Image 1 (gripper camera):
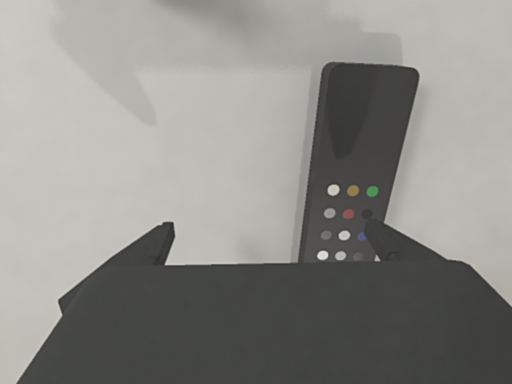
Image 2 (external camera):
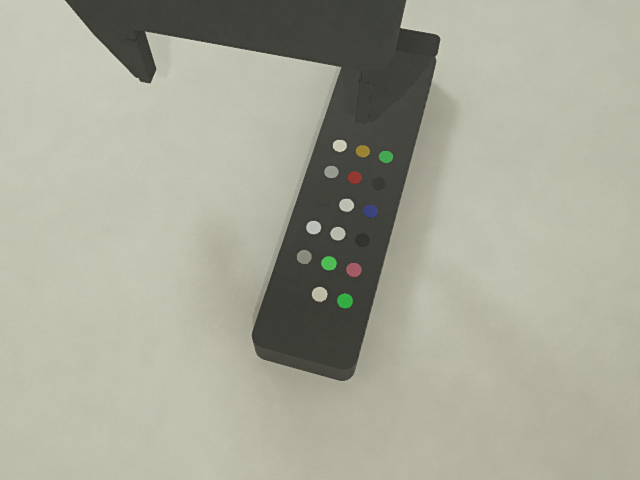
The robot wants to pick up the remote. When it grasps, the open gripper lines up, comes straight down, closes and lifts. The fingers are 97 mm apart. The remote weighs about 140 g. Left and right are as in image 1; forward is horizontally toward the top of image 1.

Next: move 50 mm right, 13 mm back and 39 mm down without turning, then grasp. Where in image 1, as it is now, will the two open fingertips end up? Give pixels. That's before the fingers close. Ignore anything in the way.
(267, 213) and (417, 211)

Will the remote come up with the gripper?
Yes

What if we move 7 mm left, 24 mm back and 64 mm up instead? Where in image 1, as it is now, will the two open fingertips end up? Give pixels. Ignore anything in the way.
(125, 380) and (394, 373)

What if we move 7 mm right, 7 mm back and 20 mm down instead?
(194, 221) and (363, 218)
